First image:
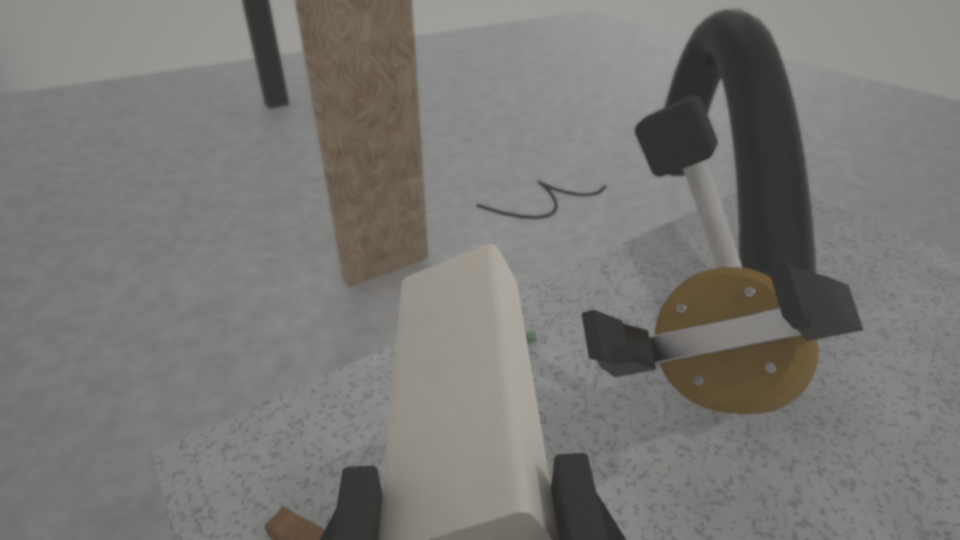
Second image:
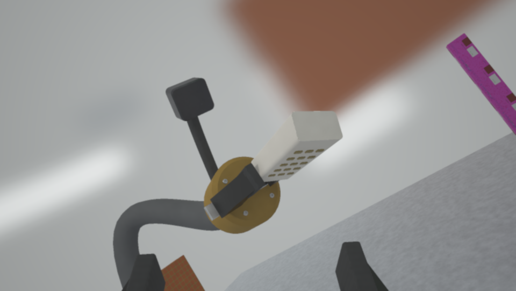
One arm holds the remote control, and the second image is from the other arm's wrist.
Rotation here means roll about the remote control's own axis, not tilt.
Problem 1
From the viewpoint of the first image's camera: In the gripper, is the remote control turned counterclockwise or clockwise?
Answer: counterclockwise

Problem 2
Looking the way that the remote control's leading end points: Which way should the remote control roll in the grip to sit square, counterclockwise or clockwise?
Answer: clockwise
